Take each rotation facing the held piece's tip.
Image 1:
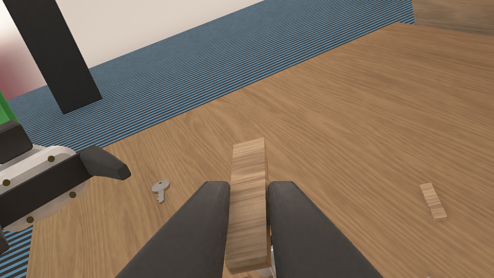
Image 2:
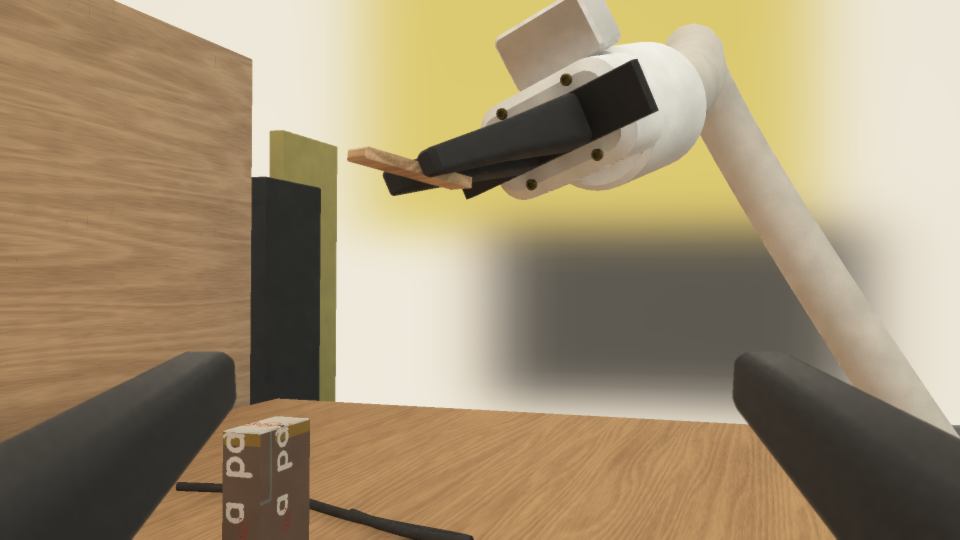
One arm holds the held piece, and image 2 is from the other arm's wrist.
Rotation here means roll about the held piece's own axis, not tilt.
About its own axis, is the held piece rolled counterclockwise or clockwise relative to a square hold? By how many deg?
Clockwise, 17°
